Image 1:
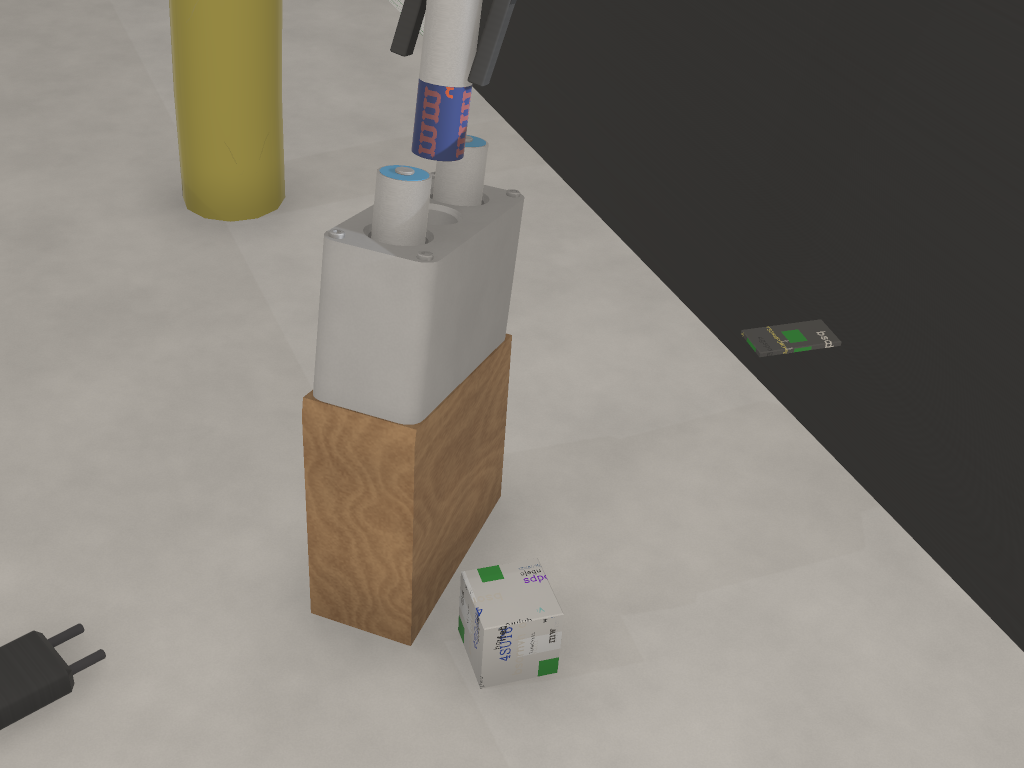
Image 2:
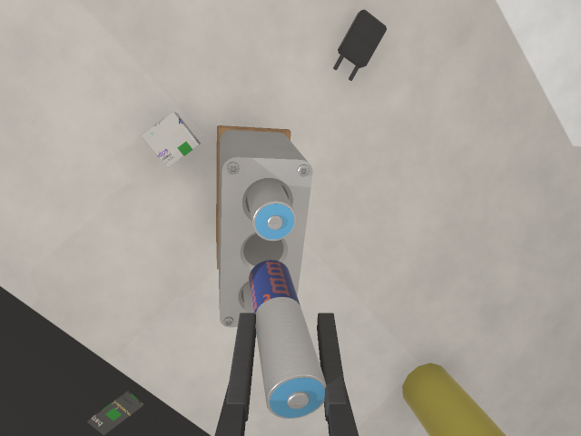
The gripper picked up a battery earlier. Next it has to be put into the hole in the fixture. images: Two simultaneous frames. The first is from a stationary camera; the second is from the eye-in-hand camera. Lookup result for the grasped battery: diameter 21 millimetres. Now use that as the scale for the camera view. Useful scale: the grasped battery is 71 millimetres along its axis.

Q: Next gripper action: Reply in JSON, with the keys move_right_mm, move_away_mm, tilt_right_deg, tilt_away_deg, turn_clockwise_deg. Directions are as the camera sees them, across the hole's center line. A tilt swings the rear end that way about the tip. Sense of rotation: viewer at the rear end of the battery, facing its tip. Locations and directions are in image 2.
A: {"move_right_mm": 0.6, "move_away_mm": 0.1, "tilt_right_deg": 0, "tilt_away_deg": 0, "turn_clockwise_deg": 0}

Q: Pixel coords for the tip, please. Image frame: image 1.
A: (437, 154)

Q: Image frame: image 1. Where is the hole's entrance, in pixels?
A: (429, 213)

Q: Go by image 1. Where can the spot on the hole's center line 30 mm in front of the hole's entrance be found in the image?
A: (437, 141)

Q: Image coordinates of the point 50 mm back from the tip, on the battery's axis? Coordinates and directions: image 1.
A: (451, 27)

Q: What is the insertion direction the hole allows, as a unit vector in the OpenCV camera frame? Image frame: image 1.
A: [-0.13, 0.90, 0.42]

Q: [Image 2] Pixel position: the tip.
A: (269, 277)

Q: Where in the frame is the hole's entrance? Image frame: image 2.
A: (264, 251)

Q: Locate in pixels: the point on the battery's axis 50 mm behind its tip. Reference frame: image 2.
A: (286, 352)

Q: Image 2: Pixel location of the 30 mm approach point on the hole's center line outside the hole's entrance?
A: (271, 282)

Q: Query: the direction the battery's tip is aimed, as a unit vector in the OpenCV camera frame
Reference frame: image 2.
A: [-0.18, -0.42, 0.89]

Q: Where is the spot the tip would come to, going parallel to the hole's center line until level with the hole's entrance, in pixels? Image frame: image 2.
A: (263, 251)

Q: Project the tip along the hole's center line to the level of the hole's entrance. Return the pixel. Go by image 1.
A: (431, 213)
